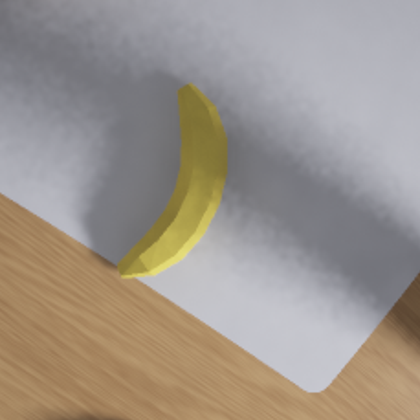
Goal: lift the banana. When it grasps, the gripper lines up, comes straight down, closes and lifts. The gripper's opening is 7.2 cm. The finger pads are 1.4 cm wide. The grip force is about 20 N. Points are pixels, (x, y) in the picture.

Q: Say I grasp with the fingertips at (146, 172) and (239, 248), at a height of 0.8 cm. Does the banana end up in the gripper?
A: Yes.
